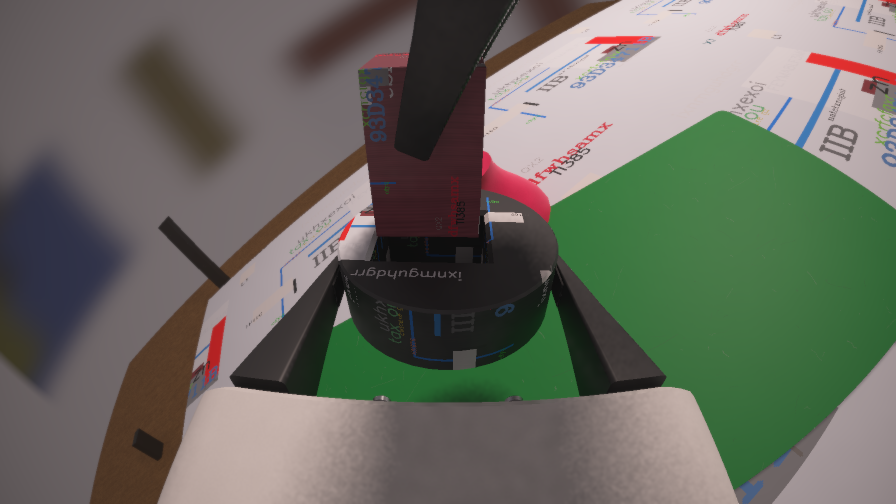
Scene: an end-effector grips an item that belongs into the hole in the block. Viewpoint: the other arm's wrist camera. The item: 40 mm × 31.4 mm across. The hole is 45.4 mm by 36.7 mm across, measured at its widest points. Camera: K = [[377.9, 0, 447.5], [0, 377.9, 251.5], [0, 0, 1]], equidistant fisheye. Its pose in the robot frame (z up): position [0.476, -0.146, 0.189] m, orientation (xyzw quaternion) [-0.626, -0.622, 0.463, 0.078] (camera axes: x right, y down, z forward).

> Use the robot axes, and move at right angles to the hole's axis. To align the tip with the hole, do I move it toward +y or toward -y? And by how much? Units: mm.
3 mm +y

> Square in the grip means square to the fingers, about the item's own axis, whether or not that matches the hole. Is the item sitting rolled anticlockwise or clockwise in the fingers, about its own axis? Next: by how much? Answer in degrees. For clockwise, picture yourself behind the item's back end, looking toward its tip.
10° anticlockwise

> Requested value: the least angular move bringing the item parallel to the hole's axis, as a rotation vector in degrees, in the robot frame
[1, -3, 1]

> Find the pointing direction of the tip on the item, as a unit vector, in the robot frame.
[0.13, -0.46, -0.88]

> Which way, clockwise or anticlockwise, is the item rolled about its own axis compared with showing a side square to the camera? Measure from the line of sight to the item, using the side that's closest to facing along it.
clockwise

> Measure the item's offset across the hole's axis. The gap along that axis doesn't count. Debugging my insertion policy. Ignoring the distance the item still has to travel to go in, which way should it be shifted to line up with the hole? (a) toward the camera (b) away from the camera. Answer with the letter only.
a

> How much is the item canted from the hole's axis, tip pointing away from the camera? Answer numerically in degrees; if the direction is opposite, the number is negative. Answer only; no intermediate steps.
3

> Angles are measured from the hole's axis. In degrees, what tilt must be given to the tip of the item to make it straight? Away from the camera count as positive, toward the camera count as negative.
-3°

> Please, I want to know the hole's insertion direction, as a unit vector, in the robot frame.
[0.18, -0.45, -0.87]
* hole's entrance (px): (431, 233)
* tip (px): (429, 215)
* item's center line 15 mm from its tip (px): (428, 184)
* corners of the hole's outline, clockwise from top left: (385, 210), (484, 212), (488, 260), (369, 258)
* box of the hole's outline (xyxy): [369, 210, 488, 260]
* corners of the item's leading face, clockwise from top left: (388, 196), (475, 197), (478, 237), (376, 236)
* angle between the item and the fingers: 20°
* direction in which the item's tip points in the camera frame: [0.00, 0.78, 0.62]
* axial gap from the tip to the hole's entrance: 4 mm
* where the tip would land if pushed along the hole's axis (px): (429, 223)
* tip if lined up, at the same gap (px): (431, 224)
